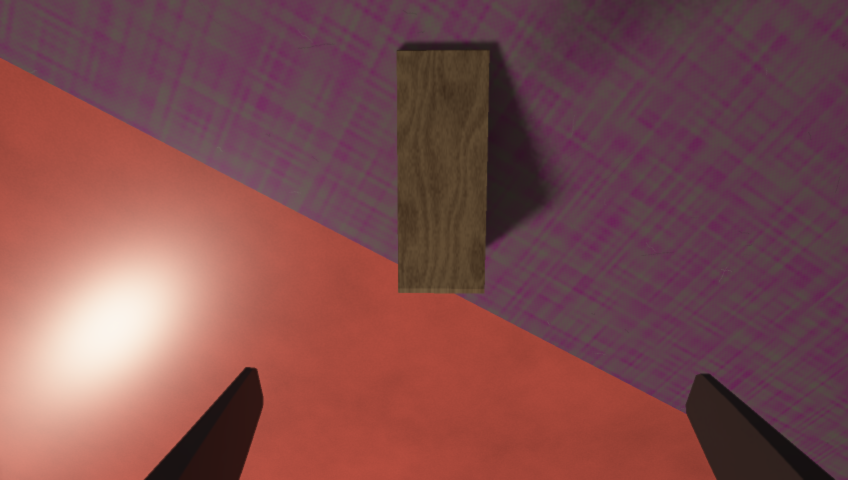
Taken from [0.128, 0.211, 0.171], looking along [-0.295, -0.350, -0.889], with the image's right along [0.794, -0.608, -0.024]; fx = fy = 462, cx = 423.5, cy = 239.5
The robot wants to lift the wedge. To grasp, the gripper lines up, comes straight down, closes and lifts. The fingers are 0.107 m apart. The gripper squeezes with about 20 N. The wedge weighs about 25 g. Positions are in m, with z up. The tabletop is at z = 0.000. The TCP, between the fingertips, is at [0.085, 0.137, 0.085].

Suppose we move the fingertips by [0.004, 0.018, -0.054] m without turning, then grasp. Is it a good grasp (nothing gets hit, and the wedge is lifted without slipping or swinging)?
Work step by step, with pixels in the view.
Open fingertips: [284, 229] and [602, 231]
Their height above the table: 0.030 m
Way in: clear.
Between the pads: nothing. They close 0.006 m short of it.
Answer: No.
